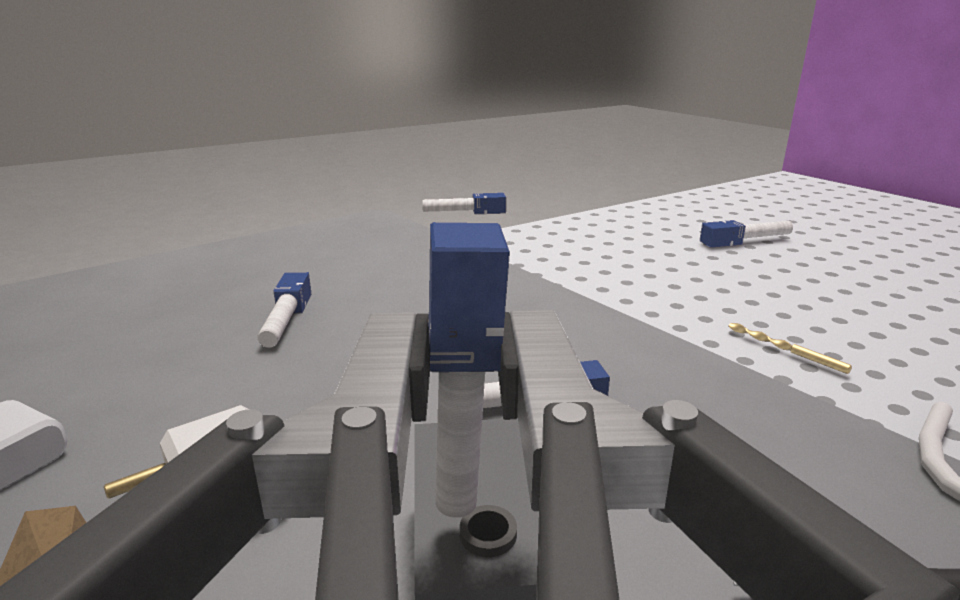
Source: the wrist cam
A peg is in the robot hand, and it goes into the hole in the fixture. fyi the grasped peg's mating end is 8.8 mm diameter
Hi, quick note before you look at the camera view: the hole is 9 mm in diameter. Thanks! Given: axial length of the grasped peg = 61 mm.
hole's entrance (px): (488, 525)
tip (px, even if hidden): (455, 503)
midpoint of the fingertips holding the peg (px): (463, 336)
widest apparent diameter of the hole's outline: 41 px
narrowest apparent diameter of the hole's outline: 31 px
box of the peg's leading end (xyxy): [437, 489, 474, 517]
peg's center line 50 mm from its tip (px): (465, 292)
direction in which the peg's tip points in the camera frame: [-0.05, 0.89, 0.45]
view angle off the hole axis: 45 deg
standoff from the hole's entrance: 6.4 mm
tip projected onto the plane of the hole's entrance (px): (456, 525)
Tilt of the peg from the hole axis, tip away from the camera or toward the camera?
away
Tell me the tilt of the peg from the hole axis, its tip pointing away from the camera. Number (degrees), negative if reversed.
+2
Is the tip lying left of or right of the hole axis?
left
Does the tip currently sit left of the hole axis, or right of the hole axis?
left
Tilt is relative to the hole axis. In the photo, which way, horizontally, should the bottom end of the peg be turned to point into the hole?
Right
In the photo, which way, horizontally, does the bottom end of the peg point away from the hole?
Left
